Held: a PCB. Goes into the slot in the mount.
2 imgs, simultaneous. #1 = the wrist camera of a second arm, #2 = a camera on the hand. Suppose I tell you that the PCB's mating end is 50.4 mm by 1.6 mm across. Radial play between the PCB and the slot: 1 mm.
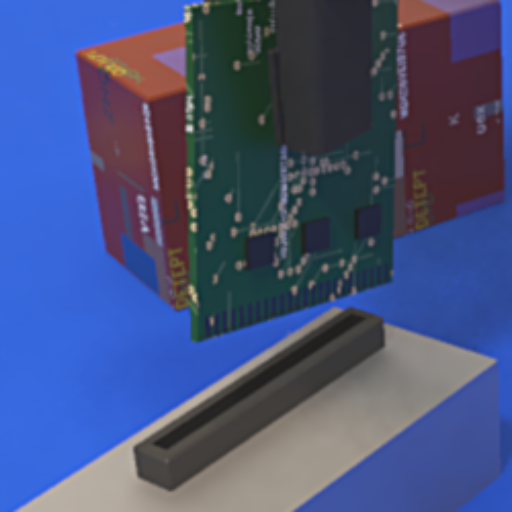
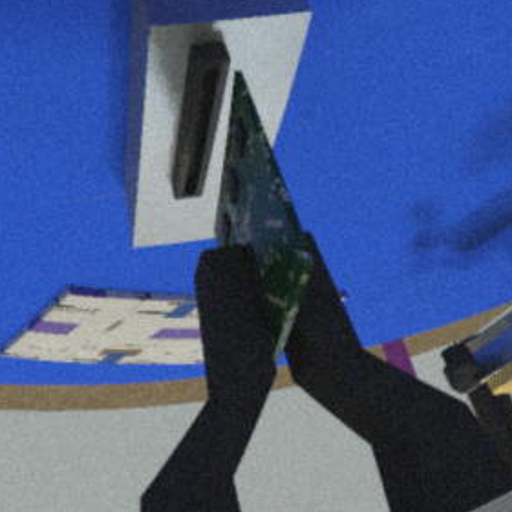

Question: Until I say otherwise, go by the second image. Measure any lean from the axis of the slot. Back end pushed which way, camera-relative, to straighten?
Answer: Away from the camera.

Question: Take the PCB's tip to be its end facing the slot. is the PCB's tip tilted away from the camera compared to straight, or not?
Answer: yes

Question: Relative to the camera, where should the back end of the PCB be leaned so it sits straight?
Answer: Away from the camera

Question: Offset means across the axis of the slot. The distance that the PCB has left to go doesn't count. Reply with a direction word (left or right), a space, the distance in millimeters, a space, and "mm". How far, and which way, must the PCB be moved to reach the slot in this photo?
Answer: left 5.0 mm

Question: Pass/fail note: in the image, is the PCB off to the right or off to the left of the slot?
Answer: Off to the right

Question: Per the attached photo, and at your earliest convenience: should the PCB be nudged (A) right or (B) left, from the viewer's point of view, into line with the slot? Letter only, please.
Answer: B

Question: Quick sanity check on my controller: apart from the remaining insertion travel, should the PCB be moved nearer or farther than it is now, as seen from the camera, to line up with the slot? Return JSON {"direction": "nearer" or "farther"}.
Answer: {"direction": "farther"}
